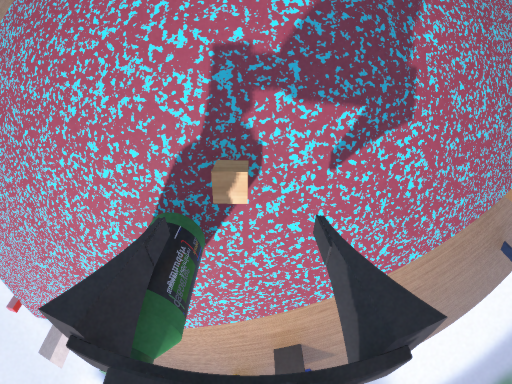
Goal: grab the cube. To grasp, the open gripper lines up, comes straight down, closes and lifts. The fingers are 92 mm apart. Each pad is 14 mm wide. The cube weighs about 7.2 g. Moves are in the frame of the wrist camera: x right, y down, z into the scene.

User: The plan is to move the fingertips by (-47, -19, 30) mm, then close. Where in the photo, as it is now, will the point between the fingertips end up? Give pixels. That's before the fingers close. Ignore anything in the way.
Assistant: (182, 193)

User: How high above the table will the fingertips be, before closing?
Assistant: 5 mm

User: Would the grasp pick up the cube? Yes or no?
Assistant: No
